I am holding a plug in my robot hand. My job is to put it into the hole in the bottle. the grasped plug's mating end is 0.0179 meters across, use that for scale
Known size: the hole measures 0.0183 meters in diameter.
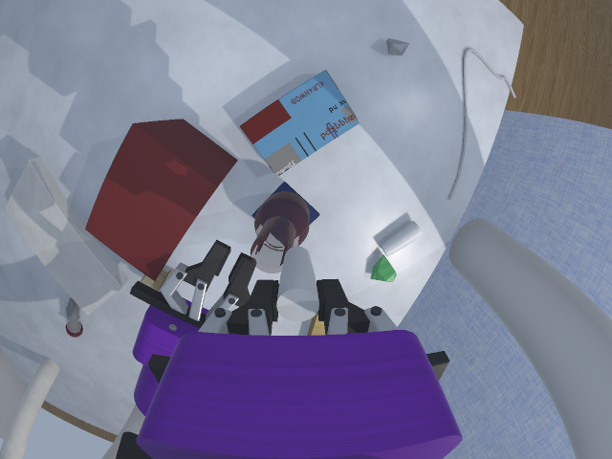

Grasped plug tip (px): (297, 257)
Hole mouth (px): (270, 255)
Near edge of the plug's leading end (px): (300, 246)
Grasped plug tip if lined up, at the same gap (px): (270, 256)

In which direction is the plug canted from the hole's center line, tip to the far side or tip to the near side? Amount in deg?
5° to the near side

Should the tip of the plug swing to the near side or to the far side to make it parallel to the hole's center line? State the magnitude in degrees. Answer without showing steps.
5° to the far side
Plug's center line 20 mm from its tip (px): (297, 276)
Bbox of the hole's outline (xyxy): [255, 240, 285, 268]
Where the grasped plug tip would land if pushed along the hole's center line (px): (297, 256)

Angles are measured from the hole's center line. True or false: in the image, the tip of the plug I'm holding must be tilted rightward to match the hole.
True

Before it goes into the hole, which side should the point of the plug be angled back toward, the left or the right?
It should be angled back toward the right.
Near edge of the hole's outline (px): (273, 241)
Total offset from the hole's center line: 16 mm
